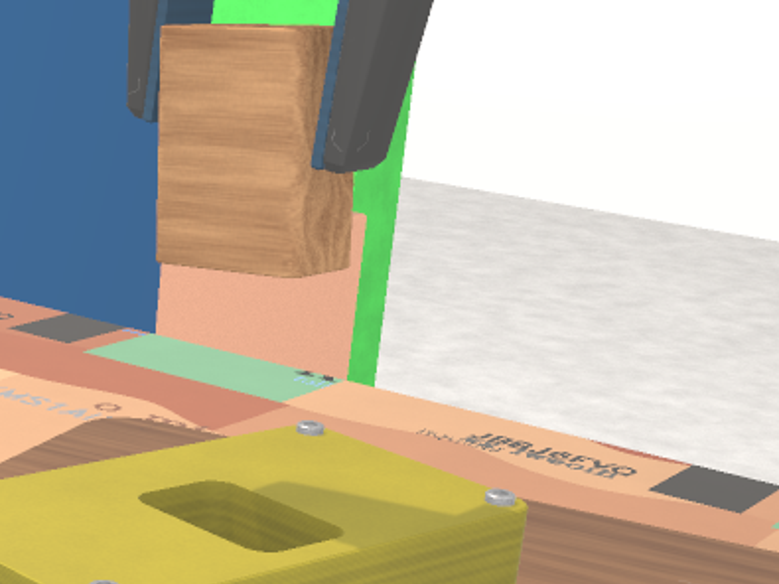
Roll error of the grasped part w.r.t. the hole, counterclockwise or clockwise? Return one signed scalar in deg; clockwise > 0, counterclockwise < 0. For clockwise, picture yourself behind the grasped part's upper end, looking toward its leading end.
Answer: -9.9

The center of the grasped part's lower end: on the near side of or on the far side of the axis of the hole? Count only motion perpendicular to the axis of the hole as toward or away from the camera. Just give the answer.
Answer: far side

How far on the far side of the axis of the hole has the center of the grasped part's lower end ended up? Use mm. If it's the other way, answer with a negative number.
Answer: 13.3

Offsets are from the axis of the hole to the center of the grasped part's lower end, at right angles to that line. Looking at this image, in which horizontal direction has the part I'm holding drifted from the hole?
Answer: To the left.

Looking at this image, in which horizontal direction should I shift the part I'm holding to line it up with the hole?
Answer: To the right.

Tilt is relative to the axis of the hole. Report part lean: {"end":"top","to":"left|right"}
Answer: {"end":"top","to":"left"}

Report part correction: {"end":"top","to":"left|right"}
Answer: {"end":"top","to":"right"}

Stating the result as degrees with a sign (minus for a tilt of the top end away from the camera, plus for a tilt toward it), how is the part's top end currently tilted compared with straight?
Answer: -3.5°

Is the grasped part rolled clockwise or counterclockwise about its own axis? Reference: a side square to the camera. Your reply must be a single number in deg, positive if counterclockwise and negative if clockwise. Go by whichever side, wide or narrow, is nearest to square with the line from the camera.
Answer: -35.4

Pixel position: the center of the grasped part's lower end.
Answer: (251, 264)

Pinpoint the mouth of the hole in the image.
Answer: (239, 514)

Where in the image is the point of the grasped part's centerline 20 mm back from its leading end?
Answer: (255, 152)

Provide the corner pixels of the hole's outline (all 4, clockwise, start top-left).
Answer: (127, 496), (219, 477), (355, 533), (262, 555)

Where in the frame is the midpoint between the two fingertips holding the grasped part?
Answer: (251, 141)

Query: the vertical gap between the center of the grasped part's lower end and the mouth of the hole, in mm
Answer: 43.4

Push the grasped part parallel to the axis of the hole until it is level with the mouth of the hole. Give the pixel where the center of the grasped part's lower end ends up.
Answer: (228, 490)
